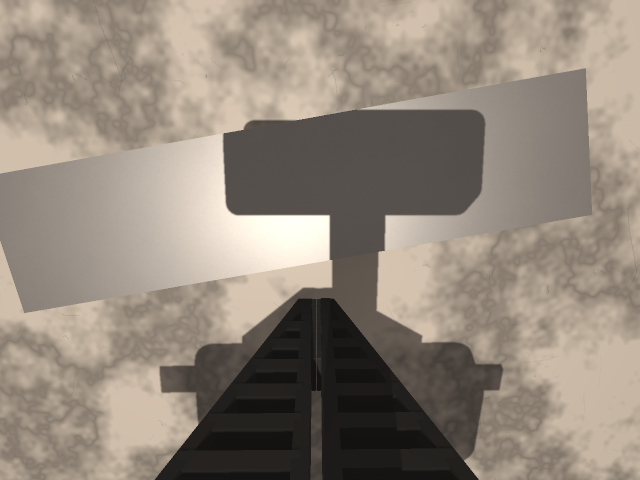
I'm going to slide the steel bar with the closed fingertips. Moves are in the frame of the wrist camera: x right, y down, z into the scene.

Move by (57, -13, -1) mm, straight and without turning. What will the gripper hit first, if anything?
Nothing

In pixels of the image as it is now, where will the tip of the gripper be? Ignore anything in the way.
(472, 279)

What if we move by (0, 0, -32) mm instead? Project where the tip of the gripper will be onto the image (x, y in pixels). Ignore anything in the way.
(314, 341)

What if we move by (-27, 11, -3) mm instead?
(240, 346)

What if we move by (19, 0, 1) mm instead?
(368, 313)

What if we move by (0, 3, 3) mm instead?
(316, 321)
